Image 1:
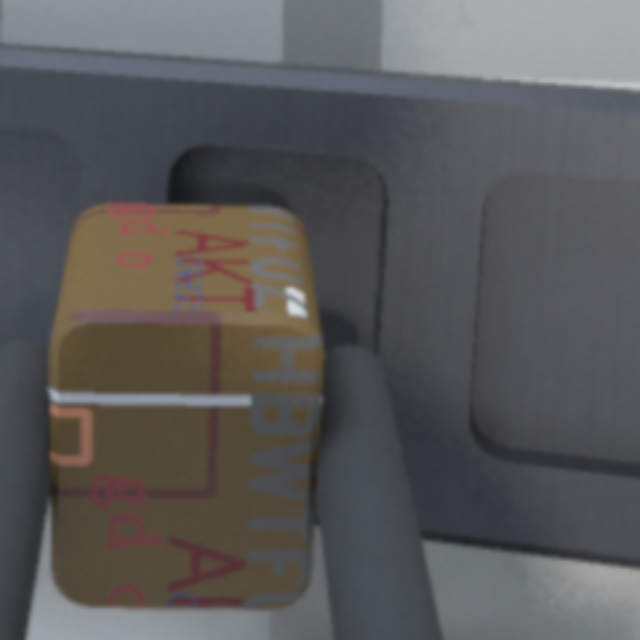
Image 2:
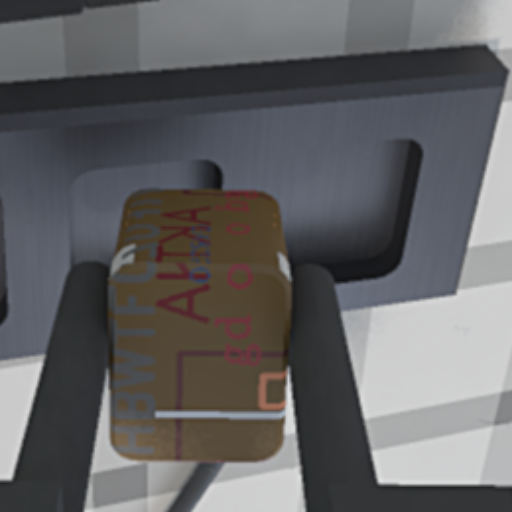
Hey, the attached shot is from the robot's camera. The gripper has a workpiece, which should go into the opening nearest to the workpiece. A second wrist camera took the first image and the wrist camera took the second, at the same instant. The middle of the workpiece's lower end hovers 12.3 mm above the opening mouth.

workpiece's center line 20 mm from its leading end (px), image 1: x=184, y=447
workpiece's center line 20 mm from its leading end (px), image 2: x=198, y=353
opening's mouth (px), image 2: x=145, y=241
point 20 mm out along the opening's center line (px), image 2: x=171, y=333

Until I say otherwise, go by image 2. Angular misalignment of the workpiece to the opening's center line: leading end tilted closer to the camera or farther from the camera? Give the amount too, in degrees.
farther, 17.4°

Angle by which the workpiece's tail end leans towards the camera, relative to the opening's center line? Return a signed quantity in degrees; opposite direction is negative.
17.4
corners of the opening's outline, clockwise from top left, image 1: x=169, y=142, x=391, y=160, x=373, y=445, x=154, y=418
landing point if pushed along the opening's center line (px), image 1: x=215, y=311
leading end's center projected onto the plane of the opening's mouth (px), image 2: x=182, y=223

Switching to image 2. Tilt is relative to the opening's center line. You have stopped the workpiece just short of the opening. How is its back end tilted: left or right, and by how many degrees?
Left, 9.9°

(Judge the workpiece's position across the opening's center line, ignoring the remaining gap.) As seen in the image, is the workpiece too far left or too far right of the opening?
Too far right

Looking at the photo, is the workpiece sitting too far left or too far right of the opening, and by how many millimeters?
Too far right, 6 mm

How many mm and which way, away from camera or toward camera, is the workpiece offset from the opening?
1 mm toward the camera.

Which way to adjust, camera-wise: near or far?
Far.
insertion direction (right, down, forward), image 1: [0.21, -0.04, 0.98]
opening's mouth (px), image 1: x=270, y=292
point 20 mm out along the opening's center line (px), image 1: x=229, y=335
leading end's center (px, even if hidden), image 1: x=187, y=337
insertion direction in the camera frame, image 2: [-0.25, -0.52, 0.82]
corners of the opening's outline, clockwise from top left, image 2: x=68, y=172, x=225, y=156, x=214, y=301, x=70, y=321

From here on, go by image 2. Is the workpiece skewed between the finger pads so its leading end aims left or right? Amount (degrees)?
0.0°
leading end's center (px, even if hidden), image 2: x=200, y=277
